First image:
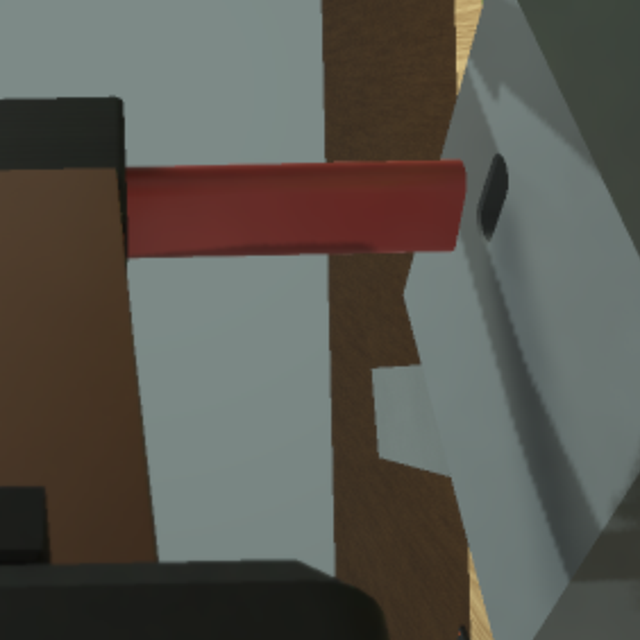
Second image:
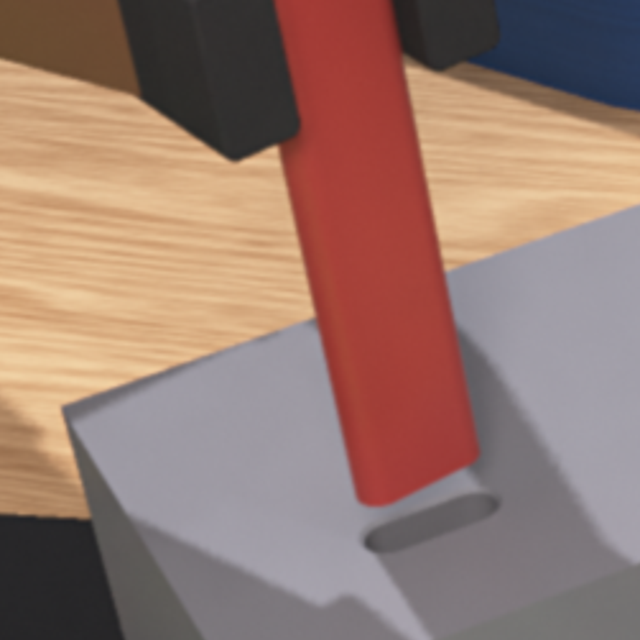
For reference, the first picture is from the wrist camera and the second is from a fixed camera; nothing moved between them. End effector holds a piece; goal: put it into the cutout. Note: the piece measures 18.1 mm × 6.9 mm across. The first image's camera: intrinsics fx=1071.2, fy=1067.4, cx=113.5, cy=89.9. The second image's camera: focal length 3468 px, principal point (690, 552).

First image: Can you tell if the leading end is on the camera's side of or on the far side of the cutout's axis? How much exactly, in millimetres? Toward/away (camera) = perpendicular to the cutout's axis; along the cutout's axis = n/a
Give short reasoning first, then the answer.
The first image: leading end at (455, 206), cutout at (491, 200)
The second image: leading end at (418, 473), cutout at (430, 519)
Let g be the gap along the axis, d the offset away from the first image's camera, and s the offset downward in the first image
s ≈ 0.9 mm
In the first image it looks 6.0 mm out along the axis: 0.94 g + 0.33 d = 6.0
In the second image it looks -0.3 mm across the axis (right is positive): 0.9 d + 0.44 s = -0.3
Solving: g = 6.7 mm, d = -0.8 mm
=> 0.8 mm to the camera's side
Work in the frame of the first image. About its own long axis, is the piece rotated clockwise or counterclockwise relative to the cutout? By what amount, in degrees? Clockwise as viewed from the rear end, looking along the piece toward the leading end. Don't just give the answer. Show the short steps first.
Across its leading end, its midline runs from (447, 246) to (463, 164)
Matched to the cutout, that would run from (445, 239) to (465, 170)
So it's rolled about 11° counterclockwise
=> 11 degrees counterclockwise
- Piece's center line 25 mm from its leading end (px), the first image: (310, 209)
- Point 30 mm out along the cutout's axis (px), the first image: (318, 203)
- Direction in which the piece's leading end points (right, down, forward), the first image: [1.00, -0.02, 0.00]
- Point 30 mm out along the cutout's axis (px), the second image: (389, 324)
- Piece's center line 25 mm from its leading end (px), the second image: (383, 309)
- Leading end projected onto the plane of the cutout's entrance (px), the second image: (427, 514)
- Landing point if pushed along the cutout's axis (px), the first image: (493, 205)
